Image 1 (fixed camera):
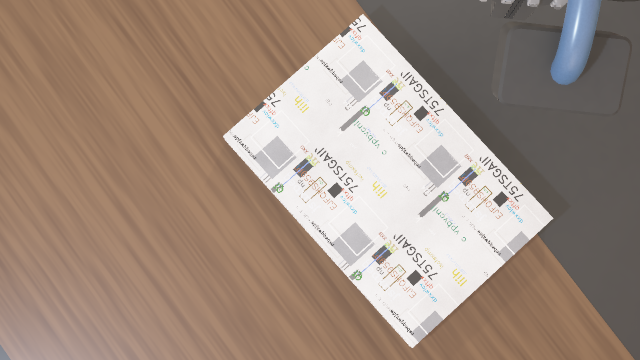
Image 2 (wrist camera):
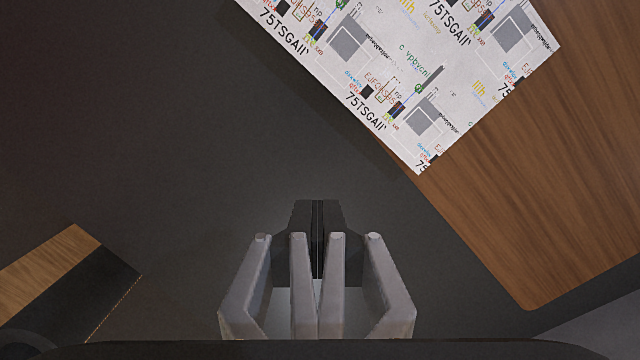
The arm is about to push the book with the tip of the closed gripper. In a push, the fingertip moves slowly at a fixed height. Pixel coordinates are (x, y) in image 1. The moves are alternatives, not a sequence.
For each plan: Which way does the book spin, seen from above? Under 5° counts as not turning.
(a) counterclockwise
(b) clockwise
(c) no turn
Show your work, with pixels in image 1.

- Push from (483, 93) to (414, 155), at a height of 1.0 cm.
Center of mass: (386, 178)
Looking along the push, its line passes 0.1 cm left of the center of mass.
That leaves almost no lever to turn it.
Answer: c

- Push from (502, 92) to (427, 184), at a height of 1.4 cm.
Center of mass: (386, 178)
Looking along the push, its line passes 2.7 cm left of the center of mass.
Pushing on the left turns it clockwise.
Answer: b

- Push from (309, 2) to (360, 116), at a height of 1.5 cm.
Center of mass: (386, 178)
Looking along the push, its line passes 0.1 cm left of the center of mass.
That leaves almost no lever to turn it.
Answer: c

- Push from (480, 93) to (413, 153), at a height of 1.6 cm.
Center of mass: (386, 178)
The line of the push goes through the center of mass.
That leaves almost no lever to turn it.
Answer: c
